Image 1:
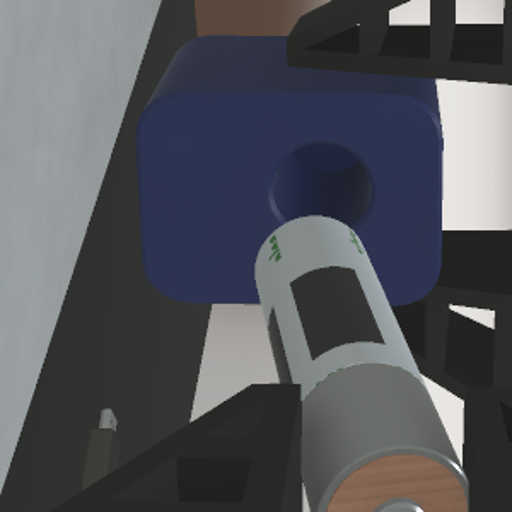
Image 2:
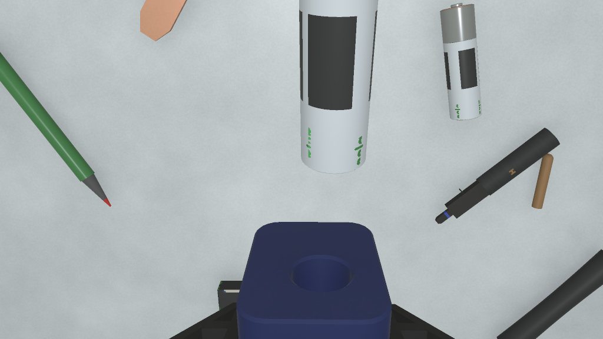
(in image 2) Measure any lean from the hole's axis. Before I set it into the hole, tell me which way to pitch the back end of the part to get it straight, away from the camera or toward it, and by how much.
Away from the camera by 12°

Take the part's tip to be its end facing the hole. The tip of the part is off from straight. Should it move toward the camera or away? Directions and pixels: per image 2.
toward

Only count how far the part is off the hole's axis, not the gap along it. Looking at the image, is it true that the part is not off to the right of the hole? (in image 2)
No

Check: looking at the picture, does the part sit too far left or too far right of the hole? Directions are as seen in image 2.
Too far right

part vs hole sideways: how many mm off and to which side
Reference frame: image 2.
2 mm, right
